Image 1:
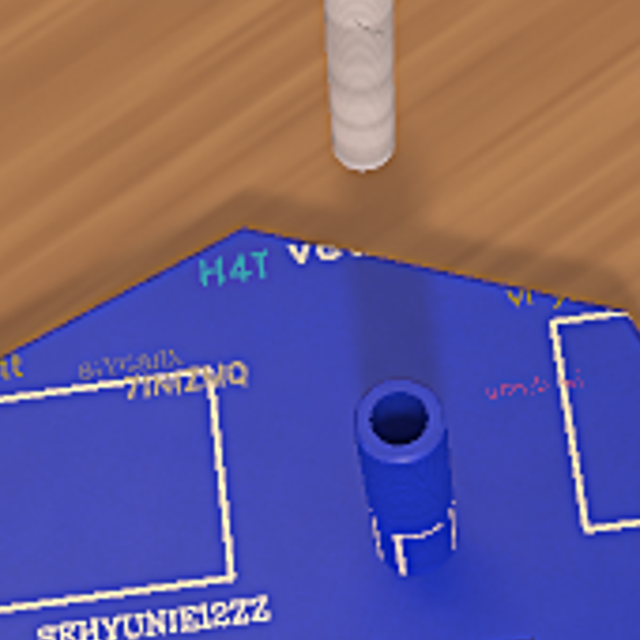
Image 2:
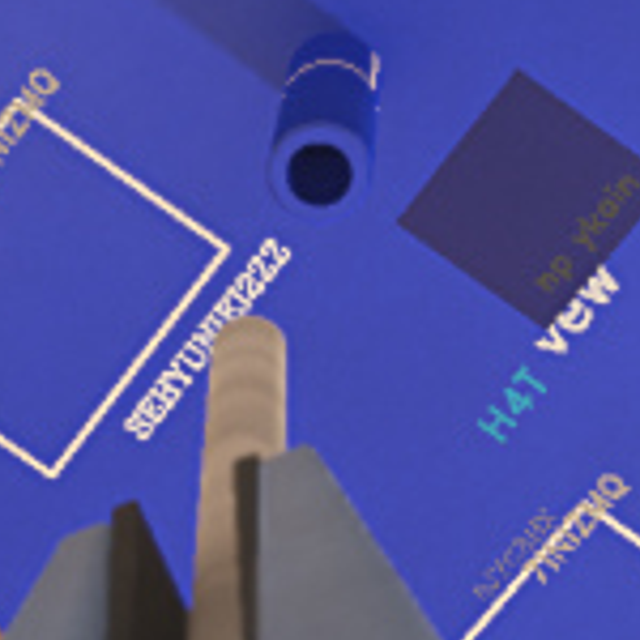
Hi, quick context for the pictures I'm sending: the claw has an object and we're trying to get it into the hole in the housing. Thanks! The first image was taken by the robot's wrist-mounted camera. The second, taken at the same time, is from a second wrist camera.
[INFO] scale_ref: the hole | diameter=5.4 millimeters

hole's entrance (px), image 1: (399, 418)
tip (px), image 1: (363, 142)
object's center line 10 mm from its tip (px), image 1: (361, 74)
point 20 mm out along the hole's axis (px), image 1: (385, 323)
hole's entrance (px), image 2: (319, 174)
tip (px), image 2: (249, 350)
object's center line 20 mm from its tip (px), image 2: (244, 474)
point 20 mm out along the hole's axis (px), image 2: (306, 255)
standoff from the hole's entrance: 44.8 mm
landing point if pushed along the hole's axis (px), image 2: (289, 149)
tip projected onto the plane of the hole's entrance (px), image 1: (397, 387)

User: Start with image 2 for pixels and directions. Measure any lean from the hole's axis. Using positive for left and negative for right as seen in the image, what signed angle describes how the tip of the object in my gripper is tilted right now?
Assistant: 3°

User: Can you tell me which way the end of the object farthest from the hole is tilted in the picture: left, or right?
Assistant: Right

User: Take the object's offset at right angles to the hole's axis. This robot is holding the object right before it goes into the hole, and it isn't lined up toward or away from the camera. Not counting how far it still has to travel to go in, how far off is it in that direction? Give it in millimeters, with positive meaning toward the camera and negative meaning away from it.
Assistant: +1.6 mm

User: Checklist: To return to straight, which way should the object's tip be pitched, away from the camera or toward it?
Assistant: The tip should be pitched 2° toward the camera.

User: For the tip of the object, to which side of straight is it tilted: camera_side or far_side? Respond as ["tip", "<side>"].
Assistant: ["tip", "far_side"]
